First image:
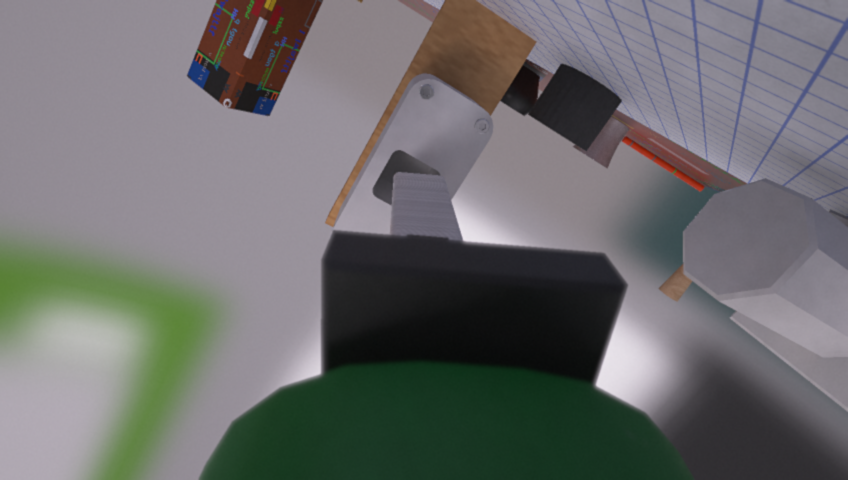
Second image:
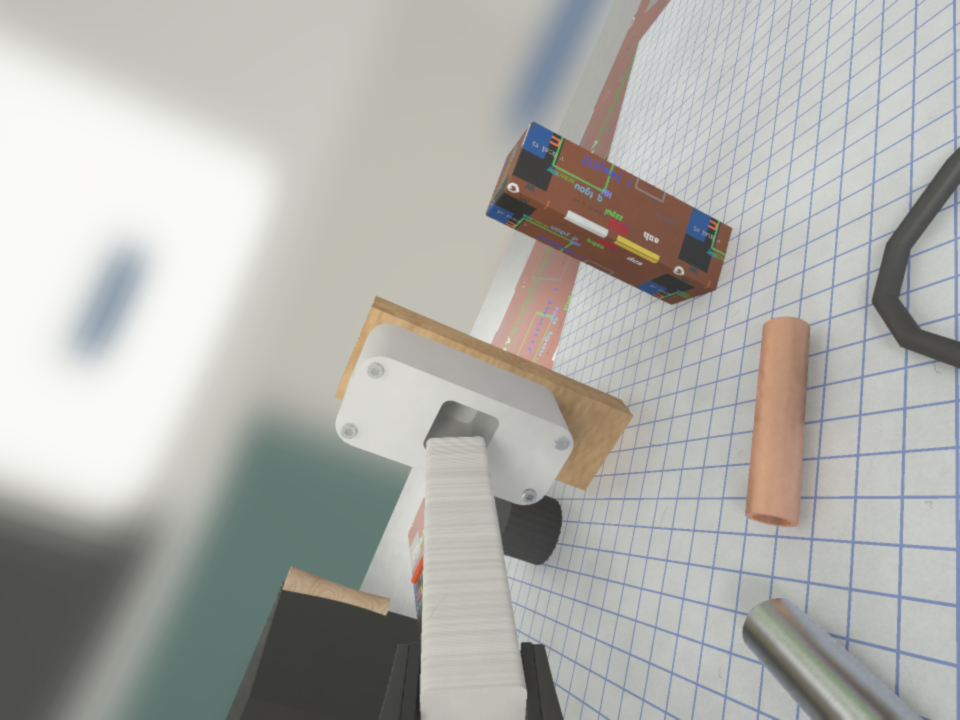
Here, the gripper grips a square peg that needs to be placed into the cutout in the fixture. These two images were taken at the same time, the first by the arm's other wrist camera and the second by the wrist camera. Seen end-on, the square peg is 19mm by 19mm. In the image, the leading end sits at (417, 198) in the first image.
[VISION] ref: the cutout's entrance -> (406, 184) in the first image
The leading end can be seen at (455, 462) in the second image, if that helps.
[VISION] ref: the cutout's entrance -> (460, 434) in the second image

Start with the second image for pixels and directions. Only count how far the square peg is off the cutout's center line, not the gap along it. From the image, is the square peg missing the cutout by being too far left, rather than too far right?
Yes
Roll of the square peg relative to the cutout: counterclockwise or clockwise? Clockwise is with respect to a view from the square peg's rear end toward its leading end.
Counterclockwise
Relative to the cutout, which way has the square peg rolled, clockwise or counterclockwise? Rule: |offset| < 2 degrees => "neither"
Counterclockwise
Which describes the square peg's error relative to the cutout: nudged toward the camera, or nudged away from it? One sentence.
It's nudged away from the camera.
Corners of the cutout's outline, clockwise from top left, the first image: (395, 146), (443, 174), (416, 219), (369, 193)
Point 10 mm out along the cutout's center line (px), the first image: (406, 191)
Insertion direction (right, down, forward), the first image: [-0.04, -0.38, 0.92]
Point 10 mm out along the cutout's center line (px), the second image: (462, 449)
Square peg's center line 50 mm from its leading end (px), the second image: (463, 576)
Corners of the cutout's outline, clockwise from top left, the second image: (445, 397), (502, 419), (475, 468), (420, 448)
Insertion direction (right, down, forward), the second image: [-0.06, -0.39, 0.92]
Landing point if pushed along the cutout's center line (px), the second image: (454, 445)
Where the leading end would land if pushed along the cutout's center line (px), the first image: (416, 190)
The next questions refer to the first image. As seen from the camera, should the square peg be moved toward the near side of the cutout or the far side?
near
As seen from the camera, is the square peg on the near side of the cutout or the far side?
far
